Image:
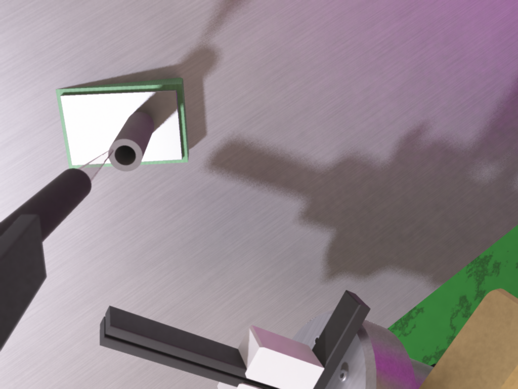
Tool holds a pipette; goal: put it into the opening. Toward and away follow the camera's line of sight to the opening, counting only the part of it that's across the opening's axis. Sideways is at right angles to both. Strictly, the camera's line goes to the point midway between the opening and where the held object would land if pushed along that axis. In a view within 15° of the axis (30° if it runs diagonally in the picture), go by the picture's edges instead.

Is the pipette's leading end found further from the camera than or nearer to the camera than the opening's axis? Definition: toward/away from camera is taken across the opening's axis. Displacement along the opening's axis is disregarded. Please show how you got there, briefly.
Tip at (111, 150), opening at (125, 155)
Gap along the axis ≈ 7.8 mm
Pushed straight in, it lands at (115, 144)
Its miss has a component of 5.1 px nearer to the camera
Scale that way ≈ 2.54 px/mm
Offset = 5.1 / 2.54 = 2.0 mm
Final answer: Nearer
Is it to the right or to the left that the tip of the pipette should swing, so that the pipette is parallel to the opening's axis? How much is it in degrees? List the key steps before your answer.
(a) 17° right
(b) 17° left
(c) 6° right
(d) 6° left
Tip at (111, 150)
50 mm back along its center line: (59, 198)
If it were straight, that would be at (79, 204)
The difference has a component of 20.1 px to the left
At about 3.93 px/mm, that's 20.1 / 3.93 = 5.1 mm
Its tail end leans asin(5.1 / 50) = 6° that way, so its tip points to the right
Final answer: d
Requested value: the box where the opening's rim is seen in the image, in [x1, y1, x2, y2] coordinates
[114, 145, 135, 165]
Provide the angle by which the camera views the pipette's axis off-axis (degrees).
22°
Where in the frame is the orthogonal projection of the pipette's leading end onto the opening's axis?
(122, 161)
